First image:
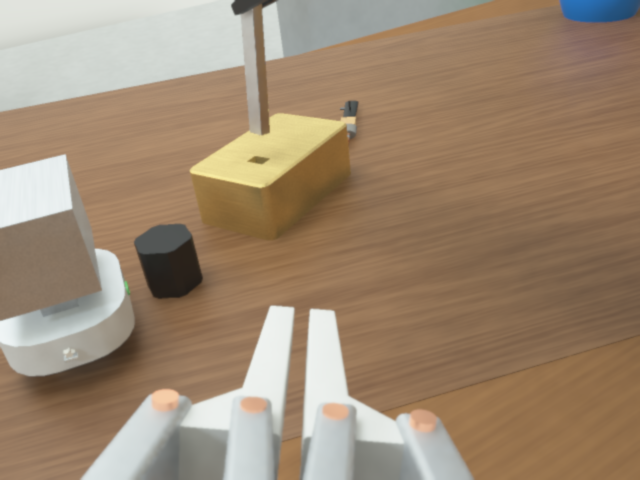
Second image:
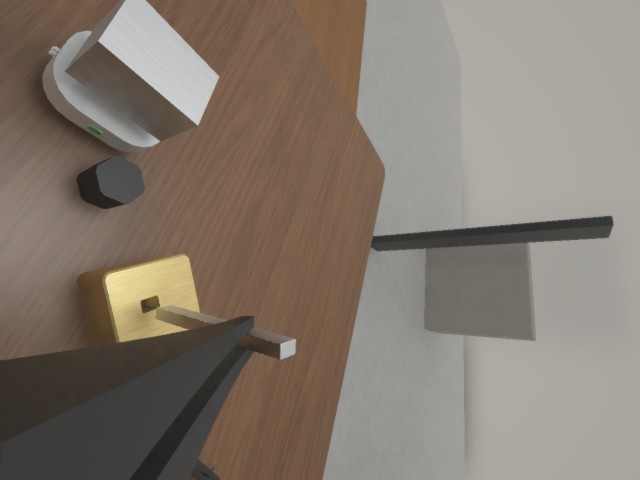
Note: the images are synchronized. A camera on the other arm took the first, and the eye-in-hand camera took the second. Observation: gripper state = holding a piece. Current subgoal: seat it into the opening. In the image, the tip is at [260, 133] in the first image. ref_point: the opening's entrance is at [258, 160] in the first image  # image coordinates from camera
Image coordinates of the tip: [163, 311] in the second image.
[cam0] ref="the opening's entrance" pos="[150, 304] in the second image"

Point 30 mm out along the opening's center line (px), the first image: [247, 94]
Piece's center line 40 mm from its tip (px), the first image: [253, 37]
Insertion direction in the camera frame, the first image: [0.11, 0.84, 0.53]
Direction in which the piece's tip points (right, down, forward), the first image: [0.03, 0.89, 0.46]
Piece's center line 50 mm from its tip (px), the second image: [239, 334]
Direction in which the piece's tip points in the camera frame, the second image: [-0.82, -0.05, 0.56]
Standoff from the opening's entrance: 12 mm
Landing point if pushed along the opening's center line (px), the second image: [149, 310]
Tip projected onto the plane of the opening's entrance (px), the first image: [264, 157]
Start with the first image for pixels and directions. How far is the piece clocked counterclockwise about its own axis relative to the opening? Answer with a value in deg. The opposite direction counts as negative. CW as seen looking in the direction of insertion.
-11
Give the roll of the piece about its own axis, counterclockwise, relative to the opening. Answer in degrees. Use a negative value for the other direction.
-11
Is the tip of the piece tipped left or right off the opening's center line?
Left
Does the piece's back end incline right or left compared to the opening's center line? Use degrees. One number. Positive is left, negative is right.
-5
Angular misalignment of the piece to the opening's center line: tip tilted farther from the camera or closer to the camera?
Closer
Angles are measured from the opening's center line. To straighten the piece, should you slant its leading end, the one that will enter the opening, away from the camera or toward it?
away
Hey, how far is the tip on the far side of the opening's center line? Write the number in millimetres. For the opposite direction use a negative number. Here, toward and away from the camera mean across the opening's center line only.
2
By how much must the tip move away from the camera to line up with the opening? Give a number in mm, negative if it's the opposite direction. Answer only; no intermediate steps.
-2
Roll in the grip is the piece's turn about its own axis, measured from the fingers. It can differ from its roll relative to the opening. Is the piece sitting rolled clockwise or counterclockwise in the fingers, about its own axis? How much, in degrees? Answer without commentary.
0°
